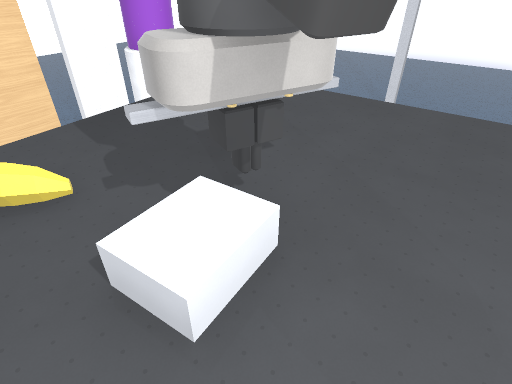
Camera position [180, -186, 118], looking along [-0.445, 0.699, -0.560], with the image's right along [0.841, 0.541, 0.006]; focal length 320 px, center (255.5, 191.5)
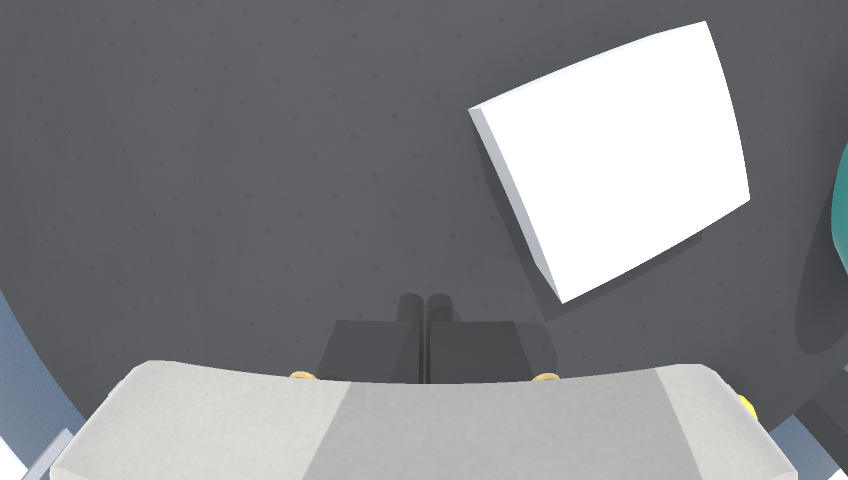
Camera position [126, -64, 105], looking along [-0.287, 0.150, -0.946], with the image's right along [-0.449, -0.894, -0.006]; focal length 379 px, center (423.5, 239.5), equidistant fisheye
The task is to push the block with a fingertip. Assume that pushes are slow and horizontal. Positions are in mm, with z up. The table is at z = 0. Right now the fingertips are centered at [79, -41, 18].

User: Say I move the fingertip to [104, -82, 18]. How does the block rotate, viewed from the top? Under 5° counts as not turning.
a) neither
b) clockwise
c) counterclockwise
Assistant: b

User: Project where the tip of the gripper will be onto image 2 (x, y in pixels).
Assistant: [532, 168]

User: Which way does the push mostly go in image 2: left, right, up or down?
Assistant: up

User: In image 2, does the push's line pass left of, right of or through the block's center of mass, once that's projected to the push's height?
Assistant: Left of it

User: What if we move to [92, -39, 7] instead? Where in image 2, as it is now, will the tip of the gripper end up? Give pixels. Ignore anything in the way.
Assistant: [399, 267]

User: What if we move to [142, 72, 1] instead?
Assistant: [104, 264]
